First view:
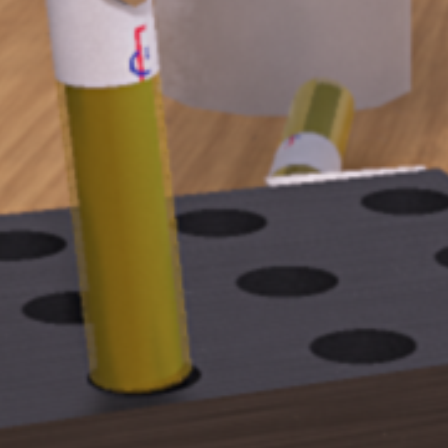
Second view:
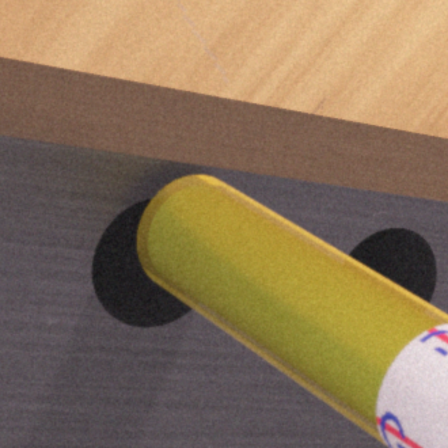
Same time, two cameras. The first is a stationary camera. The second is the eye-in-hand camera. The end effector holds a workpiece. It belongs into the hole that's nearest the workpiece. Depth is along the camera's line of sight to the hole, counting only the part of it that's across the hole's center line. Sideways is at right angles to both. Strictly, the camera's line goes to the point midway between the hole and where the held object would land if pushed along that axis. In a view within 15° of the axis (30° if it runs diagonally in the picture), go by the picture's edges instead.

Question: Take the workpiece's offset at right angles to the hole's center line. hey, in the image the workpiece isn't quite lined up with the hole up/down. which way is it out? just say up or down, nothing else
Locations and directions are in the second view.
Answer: up
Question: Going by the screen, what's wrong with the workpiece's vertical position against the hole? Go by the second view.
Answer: It's high
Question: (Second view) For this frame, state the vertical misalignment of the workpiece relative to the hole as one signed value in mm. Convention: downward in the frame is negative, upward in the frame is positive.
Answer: +6.6 mm
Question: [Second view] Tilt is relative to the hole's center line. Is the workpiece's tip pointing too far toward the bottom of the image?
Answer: Yes
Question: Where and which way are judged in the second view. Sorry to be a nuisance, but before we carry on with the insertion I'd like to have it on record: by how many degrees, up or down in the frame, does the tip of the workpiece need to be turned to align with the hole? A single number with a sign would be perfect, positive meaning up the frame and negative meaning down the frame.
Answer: +2°
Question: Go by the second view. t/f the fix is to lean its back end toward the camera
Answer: true
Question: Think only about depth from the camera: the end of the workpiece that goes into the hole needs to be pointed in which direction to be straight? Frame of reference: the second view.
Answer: Away from the camera
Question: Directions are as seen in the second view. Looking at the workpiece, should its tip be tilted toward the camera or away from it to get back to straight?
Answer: away
